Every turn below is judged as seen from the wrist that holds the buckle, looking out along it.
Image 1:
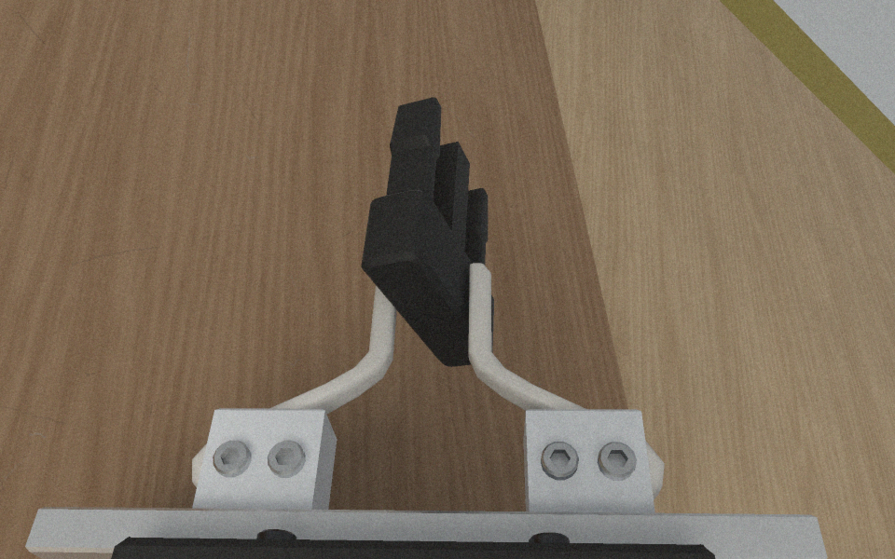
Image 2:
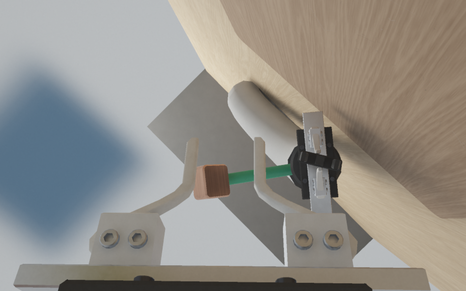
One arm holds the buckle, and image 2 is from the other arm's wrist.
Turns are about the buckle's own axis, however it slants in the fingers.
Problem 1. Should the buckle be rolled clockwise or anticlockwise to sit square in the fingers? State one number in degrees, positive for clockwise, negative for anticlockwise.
18
